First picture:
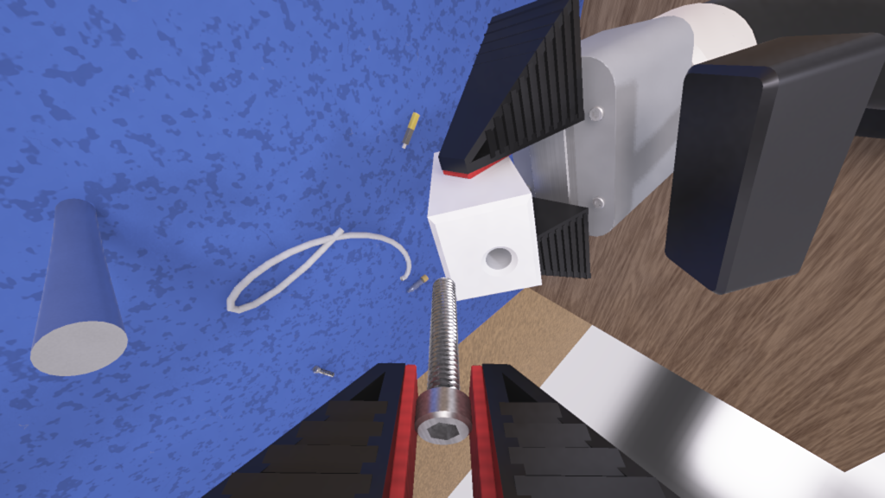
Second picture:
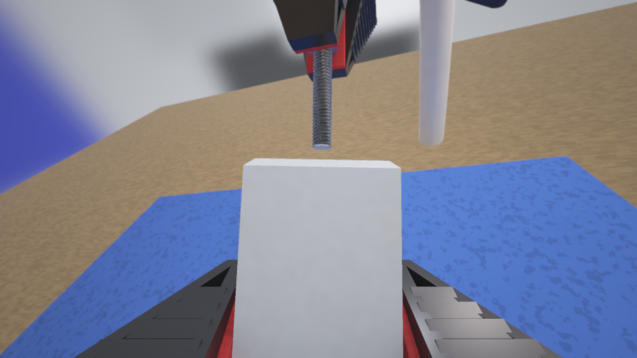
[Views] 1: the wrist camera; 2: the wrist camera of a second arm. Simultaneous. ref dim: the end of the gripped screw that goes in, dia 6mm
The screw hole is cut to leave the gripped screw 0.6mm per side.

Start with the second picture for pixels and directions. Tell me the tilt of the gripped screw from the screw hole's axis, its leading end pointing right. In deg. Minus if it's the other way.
0.8
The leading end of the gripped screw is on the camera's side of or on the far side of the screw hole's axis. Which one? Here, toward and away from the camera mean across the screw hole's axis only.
far side
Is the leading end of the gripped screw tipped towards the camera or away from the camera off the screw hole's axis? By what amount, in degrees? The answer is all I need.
0.4 deg towards
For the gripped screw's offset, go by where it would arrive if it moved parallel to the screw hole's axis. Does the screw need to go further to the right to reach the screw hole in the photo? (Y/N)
N
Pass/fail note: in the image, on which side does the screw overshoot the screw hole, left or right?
Right
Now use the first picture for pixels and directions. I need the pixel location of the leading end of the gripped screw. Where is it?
(444,285)
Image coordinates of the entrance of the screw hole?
(499,261)
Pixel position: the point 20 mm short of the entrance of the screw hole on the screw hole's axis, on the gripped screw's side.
(512,313)
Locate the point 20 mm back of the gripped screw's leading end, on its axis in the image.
(443,349)
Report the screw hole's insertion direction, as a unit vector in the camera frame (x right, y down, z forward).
[0.01, -0.52, 0.85]
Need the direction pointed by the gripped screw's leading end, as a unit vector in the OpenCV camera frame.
[0.01, -0.54, 0.84]
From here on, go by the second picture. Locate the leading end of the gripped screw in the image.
(321,147)
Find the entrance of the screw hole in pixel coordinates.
(311,166)
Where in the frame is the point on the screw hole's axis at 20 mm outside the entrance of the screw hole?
(314,85)
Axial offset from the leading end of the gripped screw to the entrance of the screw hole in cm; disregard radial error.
0.82 cm
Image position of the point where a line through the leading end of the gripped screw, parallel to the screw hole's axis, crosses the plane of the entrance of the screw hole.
(321,174)
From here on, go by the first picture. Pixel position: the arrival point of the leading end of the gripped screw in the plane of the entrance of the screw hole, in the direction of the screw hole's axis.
(444,267)
